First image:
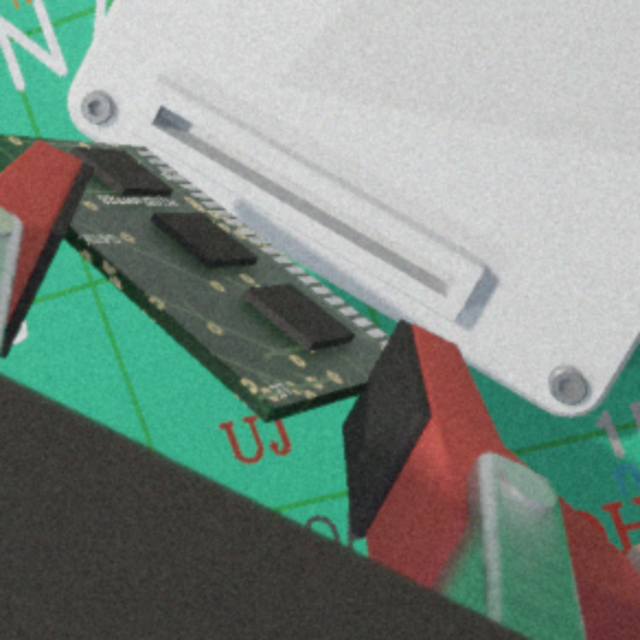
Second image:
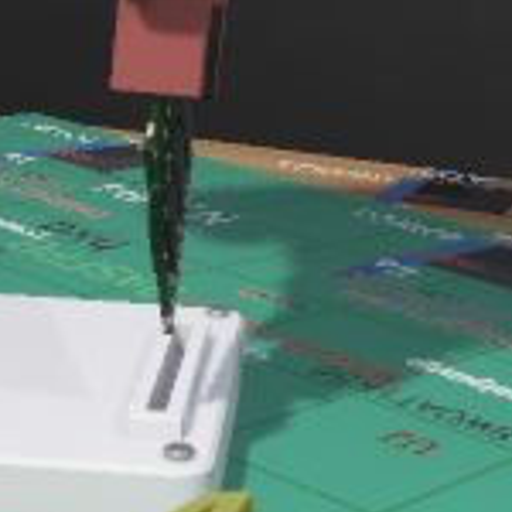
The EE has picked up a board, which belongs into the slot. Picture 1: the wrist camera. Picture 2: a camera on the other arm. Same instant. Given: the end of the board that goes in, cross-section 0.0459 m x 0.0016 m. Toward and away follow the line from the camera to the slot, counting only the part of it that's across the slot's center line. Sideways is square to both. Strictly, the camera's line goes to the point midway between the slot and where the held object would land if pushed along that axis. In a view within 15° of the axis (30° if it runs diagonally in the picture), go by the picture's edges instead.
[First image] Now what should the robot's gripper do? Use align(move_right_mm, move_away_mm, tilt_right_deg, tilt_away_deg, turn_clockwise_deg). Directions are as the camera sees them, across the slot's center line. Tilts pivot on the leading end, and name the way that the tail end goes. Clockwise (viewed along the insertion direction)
align(1.0, -0.5, 25, 7, 1)
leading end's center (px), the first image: (269, 250)
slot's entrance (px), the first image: (299, 198)
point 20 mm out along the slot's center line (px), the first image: (280, 245)
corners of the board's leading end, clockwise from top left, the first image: (147, 147), (423, 362), (417, 374), (142, 158)
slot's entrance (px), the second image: (171, 363)
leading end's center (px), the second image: (178, 243)
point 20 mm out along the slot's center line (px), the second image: (175, 251)
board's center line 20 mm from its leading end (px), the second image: (170, 146)
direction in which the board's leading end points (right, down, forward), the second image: [-0.09, 0.75, 0.66]
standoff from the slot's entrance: 21.8 mm
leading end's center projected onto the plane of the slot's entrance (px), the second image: (174, 365)
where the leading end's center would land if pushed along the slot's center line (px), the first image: (291, 198)
